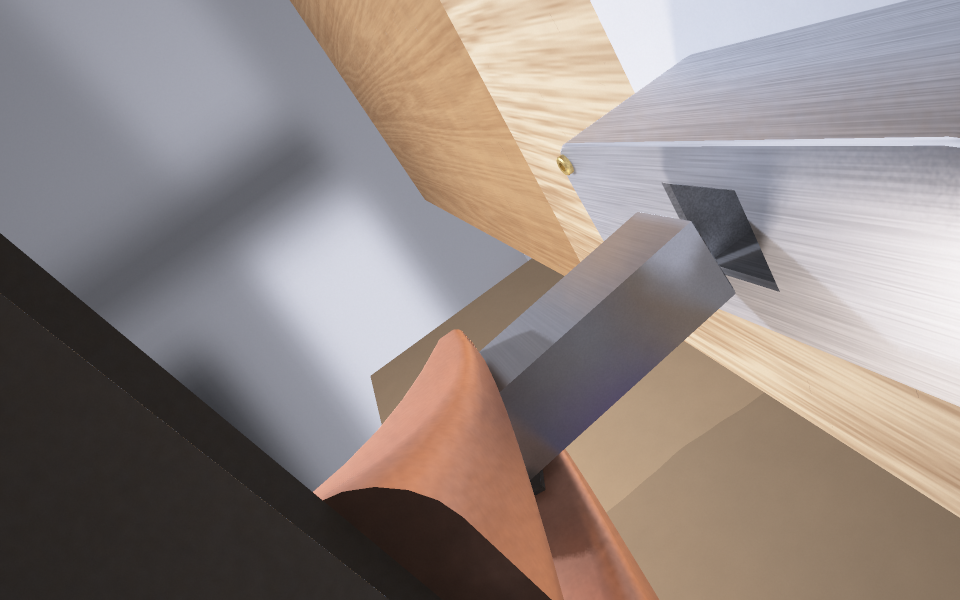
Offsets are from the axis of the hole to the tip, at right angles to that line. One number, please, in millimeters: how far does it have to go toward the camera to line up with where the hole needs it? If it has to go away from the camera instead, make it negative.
+2 mm

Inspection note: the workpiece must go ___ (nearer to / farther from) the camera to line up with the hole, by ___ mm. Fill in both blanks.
Nearer to, 2 mm

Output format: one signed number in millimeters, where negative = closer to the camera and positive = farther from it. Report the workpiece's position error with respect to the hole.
2

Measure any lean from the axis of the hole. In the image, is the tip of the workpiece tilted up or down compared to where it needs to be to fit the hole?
up

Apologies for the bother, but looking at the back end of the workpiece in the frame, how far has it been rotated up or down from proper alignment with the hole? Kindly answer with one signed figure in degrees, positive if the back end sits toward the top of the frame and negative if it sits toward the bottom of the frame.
-5°

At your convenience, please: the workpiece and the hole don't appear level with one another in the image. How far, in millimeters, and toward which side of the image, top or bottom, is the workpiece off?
Toward the top, 1 mm

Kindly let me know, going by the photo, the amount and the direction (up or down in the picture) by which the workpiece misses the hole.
Up, 1 mm
